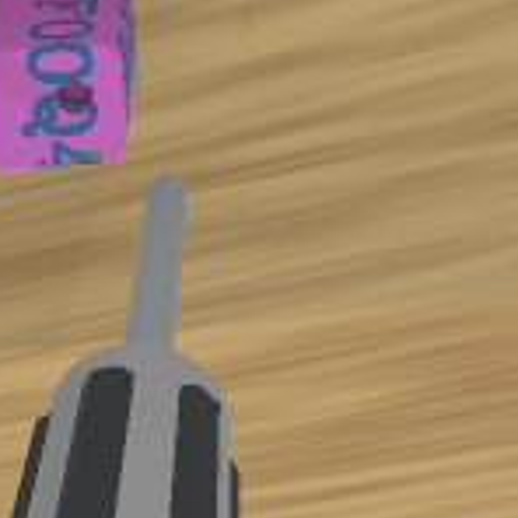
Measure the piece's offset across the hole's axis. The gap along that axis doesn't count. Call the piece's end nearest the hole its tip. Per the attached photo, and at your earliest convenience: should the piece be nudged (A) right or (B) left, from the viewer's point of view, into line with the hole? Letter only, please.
B
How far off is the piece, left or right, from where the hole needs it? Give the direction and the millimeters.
16 mm right
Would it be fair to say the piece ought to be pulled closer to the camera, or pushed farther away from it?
pulled
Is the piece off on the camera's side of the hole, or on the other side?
the other side
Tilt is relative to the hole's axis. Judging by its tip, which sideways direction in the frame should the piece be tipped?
Left
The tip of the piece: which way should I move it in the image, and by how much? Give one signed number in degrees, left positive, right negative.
3°
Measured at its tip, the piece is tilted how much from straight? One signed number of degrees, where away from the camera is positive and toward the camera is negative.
+11°
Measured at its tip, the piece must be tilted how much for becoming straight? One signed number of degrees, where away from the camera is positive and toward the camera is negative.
-11°
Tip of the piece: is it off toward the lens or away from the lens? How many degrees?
Away from the lens, 11°
